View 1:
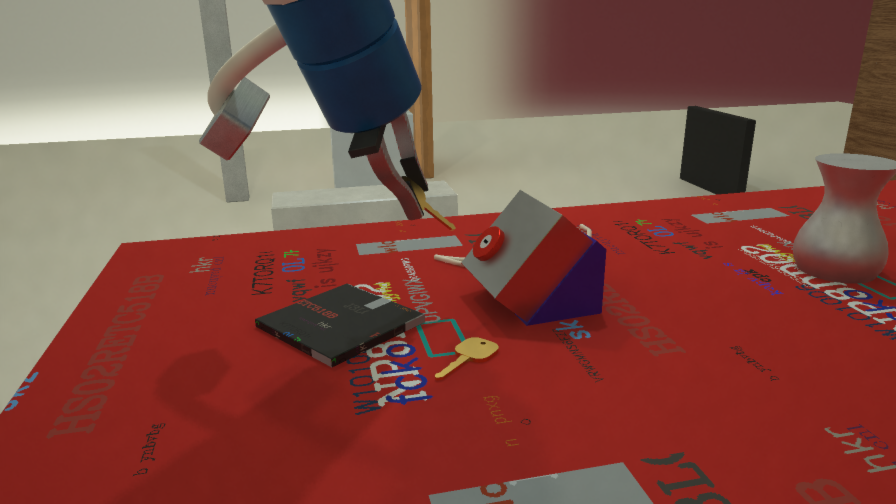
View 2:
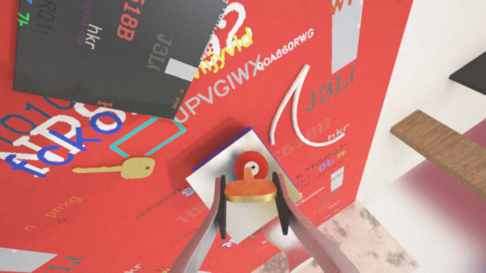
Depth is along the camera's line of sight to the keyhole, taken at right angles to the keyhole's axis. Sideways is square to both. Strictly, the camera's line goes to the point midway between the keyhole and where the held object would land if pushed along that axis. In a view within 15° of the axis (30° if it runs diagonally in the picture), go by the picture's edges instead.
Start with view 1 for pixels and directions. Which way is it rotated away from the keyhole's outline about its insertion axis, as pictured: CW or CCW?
CW

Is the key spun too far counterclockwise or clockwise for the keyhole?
Clockwise

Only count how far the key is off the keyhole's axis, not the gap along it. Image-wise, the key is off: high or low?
Low

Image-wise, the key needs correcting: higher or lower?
Higher
